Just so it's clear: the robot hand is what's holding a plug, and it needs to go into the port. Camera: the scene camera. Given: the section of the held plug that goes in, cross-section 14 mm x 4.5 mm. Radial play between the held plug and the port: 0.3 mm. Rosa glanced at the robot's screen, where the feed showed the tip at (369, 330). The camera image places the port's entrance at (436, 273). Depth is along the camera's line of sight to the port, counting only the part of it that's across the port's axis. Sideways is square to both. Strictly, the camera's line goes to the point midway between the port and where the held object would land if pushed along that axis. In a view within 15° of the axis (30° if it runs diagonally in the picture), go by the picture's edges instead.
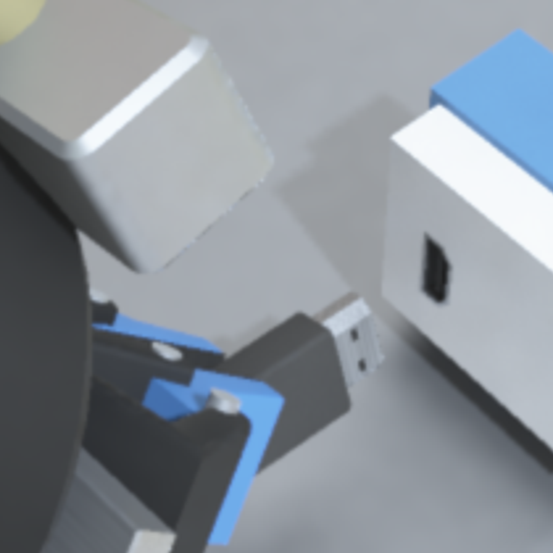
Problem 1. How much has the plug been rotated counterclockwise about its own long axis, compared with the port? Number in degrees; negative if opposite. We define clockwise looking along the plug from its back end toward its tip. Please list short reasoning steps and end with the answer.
Across its tip, its midline runs from (360, 295) to (377, 365)
Matched to the port, that would run from (371, 304) to (367, 356)
So it's rolled about 21° counterclockwise
Answer: 21
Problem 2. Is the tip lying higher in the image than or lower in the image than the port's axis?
lower
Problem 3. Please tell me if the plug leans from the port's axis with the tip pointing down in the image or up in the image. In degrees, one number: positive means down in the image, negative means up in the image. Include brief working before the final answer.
Tip at (369, 330)
10 mm back along its center line: (321, 362)
If it were straight, that would be at (323, 364)
The difference has a component of 2.3 px up in the image
At about 6.55 px/mm, that's 2.3 / 6.55 = 0.4 mm
Its back end leans asin(0.4 / 10) = 2° that way, so its tip points down in the image
Answer: 2
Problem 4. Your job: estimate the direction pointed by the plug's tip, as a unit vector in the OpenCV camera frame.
[0.82, -0.41, 0.40]
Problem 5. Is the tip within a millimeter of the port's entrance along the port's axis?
no
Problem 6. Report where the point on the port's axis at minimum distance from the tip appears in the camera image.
(361, 328)
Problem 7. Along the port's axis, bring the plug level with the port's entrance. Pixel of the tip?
(444, 275)
